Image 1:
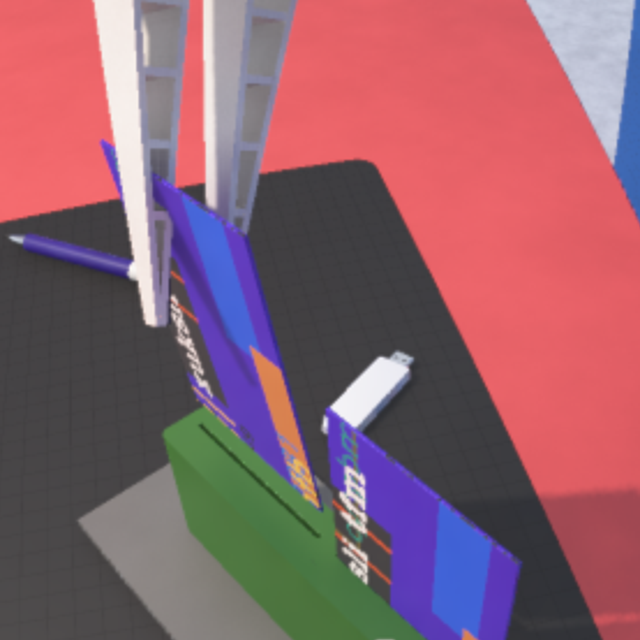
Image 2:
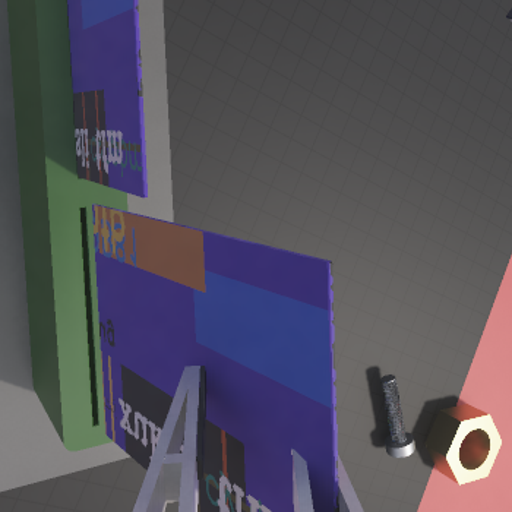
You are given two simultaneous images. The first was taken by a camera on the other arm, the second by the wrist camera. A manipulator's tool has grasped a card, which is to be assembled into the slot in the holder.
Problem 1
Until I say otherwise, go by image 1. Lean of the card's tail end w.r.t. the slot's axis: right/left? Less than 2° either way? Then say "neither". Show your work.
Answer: Tip at (256, 451)
50 mm back along its center line: (208, 313)
If it were straight, that would be at (232, 298)
The difference has a component of 25.7 px left
At about 4.51 px/mm, that's 25.7 / 4.51 = 5.7 mm
Its tail end leans asin(5.7 / 50) = 7° that way, so its tip points right
Answer: left
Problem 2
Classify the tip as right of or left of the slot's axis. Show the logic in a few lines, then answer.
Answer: Tip at (256, 451), slot at (255, 477)
Gap along the axis ≈ 12.0 mm
Pushed straight in, it lands at (261, 481)
Its miss has a component of 4.8 px right
Scale that way ≈ 3.69 px/mm
Offset = 4.8 / 3.69 = 1.3 mm
Answer: right
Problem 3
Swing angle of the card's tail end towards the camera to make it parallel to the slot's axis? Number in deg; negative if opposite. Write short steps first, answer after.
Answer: If it were straight, the card would be seen about 43° from end-on
It's seen about 40° from end-on
Its tail end leans 43 - 40 = 3° towards the camera, so its tip points away from the camera
Answer: -3
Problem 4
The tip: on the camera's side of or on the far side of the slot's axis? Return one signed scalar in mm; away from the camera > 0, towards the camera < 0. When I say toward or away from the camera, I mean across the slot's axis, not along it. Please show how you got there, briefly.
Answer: Image 1: tip at (256, 451), slot at (255, 477)
Image 2: tip at (100, 320), slot at (89, 318)
Let g be the gap along the axis, d the offset away from image 1's camera, and s the offset to the right in image 1
s ≈ 1.3 mm
In image 1 it looks 6.5 mm out along the axis: 0.66 g + 0.75 d = 6.5
In image 2 it looks -1.3 mm across the axis (down is positive): 0.92 d + 0.38 s = -1.3
Solving: g = 12.1 mm, d = -2.0 mm
Answer: -2.0
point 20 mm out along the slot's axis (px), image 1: (247, 425)
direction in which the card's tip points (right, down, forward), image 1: [0.15, 0.63, 0.76]
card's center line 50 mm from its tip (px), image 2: (207, 381)
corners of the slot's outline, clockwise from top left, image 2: (80, 212), (85, 211), (98, 420), (93, 421)
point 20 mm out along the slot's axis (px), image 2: (110, 339)
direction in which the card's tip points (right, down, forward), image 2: [-0.62, -0.06, 0.78]
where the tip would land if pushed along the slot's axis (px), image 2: (88, 308)
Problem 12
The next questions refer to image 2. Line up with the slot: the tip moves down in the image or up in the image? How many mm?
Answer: down, 2.3 mm
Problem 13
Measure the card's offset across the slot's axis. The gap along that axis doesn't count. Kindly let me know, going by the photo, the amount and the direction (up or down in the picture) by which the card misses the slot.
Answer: Up, 2.3 mm
